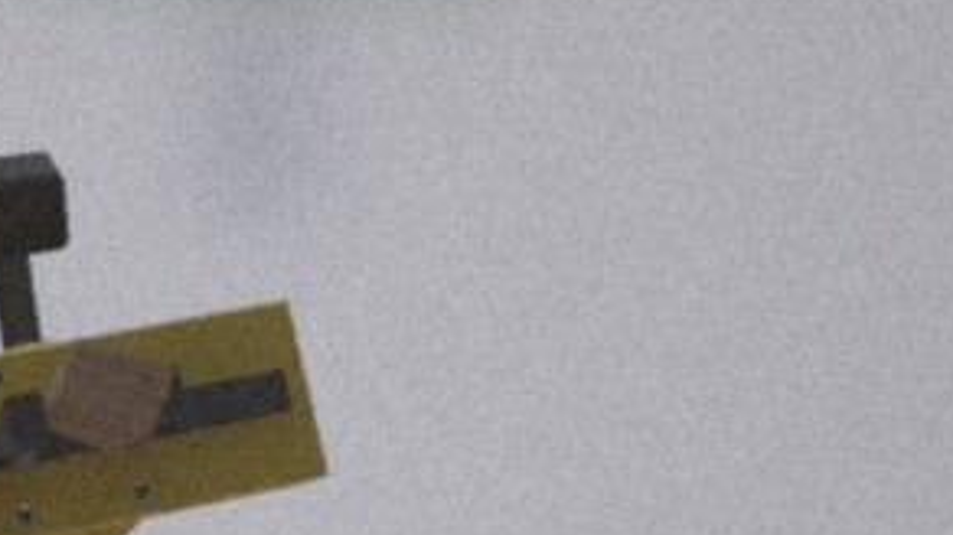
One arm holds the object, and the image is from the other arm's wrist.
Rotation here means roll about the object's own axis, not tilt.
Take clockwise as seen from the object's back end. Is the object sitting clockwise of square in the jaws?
no
